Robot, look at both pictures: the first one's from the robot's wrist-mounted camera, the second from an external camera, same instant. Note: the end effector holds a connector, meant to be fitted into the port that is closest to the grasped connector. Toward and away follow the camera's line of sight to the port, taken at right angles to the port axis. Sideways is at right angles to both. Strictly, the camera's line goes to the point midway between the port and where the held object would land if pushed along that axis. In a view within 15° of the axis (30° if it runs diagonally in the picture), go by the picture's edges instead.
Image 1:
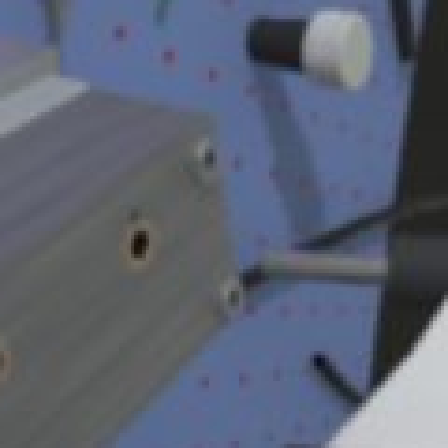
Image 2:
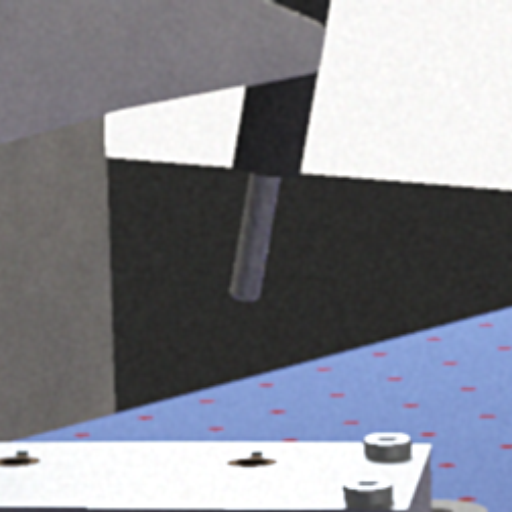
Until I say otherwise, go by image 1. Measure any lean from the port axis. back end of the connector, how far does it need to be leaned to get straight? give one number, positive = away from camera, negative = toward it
-8°
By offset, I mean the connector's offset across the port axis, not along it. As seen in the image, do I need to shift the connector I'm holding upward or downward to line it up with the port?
downward
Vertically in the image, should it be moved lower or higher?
Lower
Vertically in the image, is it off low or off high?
High
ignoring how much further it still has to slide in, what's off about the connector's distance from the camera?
it's too close
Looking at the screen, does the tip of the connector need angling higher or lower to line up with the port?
Higher
